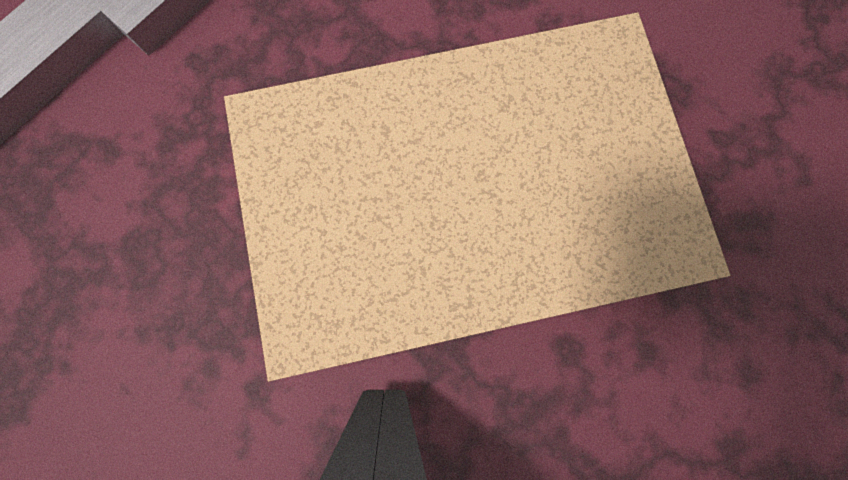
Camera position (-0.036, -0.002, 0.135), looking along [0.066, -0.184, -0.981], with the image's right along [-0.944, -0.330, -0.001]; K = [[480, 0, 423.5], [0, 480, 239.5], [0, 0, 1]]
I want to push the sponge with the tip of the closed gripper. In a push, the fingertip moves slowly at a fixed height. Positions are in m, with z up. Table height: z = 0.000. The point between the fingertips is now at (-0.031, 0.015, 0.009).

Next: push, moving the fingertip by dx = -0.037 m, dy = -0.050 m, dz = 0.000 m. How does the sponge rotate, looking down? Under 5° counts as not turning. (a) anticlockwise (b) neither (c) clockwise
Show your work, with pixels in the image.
The push goes from (384, 394) to (581, 258).
In the image, it goes mostly right.
The center of mass is at (462, 200). Projected to the push's height, it's at (460, 205).
The push's line passes below the center of mass.
Pushing right, below the center of mass, turns it counterclockwise.
Answer: a

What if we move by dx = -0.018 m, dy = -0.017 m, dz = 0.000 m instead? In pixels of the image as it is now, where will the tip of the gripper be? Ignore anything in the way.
(472, 353)

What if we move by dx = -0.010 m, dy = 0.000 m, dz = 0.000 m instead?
(422, 408)
